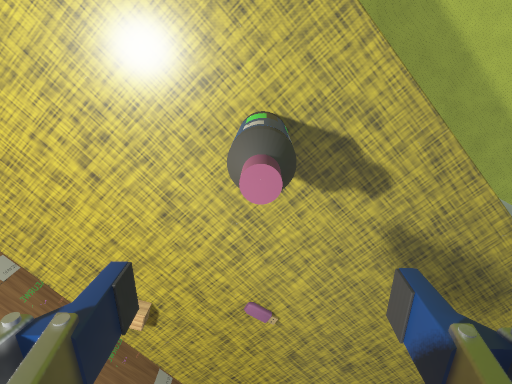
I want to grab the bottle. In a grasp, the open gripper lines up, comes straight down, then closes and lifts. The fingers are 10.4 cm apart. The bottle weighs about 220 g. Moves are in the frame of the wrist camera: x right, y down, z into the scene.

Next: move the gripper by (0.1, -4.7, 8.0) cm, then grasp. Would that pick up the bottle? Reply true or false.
true

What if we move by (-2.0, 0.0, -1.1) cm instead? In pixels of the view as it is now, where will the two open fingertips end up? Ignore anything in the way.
(72, 294) and (349, 301)

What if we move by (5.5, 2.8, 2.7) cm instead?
(266, 326) and (478, 332)

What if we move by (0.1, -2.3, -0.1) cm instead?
(137, 231) and (393, 236)

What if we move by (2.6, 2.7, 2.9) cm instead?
(209, 321) and (417, 326)

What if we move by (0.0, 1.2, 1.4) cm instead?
(147, 302) and (376, 308)

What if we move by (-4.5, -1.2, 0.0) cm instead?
(27, 257) and (280, 263)
